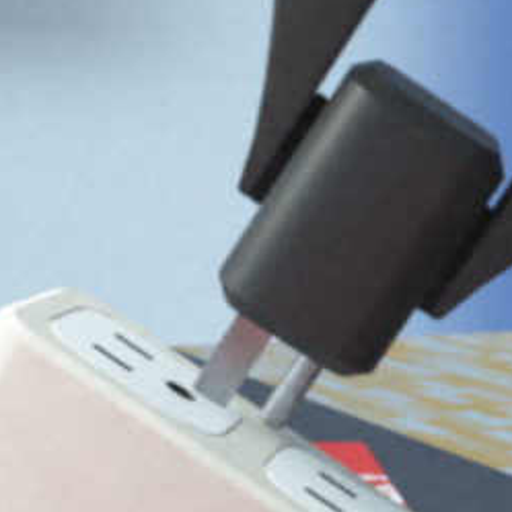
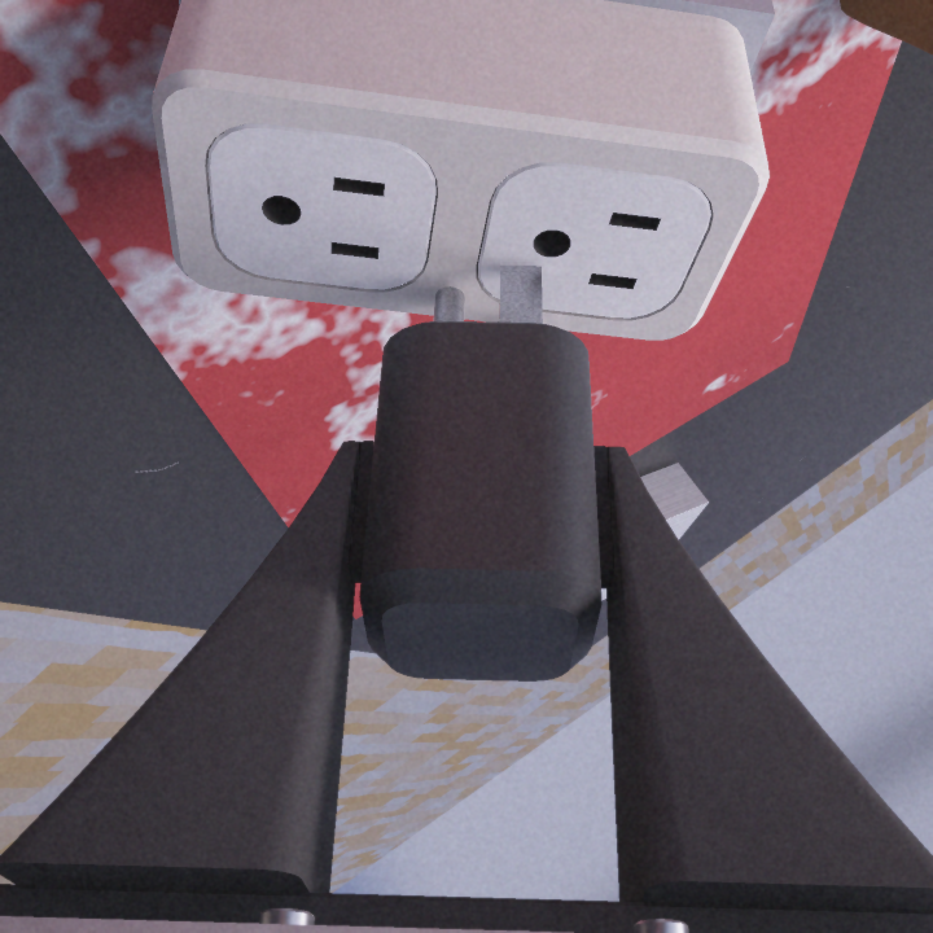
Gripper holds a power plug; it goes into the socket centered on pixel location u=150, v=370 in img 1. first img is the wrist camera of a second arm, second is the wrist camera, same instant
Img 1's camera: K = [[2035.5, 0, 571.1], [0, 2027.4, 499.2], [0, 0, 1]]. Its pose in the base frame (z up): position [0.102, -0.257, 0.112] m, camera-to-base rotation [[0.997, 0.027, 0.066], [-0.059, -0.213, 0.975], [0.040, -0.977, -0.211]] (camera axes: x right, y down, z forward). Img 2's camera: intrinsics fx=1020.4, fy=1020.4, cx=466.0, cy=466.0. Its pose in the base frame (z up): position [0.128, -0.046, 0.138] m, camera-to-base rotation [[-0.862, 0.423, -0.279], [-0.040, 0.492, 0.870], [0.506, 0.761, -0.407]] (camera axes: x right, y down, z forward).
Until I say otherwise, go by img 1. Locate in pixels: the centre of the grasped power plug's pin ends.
(239, 404)

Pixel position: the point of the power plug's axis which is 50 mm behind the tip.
(402, 158)

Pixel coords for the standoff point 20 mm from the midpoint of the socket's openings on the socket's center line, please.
(216, 268)

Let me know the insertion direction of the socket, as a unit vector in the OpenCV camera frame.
[-0.57, 0.80, 0.20]

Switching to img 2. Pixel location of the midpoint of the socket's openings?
(590, 248)

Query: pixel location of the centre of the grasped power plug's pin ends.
(486, 295)

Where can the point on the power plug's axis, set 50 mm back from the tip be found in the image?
(481, 573)

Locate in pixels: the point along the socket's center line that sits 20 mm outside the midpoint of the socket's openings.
(595, 351)

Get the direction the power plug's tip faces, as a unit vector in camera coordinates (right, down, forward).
[0.03, -0.83, 0.56]

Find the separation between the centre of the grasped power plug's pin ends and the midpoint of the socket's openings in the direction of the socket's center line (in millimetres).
0 mm

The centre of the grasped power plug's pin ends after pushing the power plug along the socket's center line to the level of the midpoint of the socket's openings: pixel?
(486, 294)

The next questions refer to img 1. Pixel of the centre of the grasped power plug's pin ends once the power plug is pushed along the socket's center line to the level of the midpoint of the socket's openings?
(238, 406)

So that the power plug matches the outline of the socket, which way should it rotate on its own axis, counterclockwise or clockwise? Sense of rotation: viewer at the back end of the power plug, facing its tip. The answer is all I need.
clockwise

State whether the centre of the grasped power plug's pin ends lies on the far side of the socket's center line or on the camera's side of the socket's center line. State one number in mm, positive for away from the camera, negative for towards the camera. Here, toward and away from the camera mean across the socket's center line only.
11

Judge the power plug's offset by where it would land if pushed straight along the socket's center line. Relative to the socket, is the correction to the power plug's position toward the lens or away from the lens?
Toward the lens

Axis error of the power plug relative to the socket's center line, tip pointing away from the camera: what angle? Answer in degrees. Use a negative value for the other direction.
1

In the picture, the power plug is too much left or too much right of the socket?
Too much right

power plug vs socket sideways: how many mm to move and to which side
15 mm, left

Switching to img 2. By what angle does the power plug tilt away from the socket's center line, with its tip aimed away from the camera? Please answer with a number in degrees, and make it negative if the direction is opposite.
1
